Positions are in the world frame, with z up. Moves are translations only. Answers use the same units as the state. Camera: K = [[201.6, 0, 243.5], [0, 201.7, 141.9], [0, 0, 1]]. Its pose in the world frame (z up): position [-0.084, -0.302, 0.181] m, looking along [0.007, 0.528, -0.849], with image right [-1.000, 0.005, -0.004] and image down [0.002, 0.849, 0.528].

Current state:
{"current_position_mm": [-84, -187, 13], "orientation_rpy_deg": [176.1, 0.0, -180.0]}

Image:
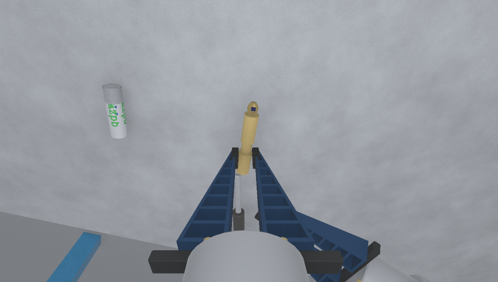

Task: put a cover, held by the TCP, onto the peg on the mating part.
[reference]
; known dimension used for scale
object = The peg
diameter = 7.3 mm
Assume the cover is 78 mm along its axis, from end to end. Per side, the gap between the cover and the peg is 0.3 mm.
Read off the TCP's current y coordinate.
-187
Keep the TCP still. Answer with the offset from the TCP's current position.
[0, 0, 0]
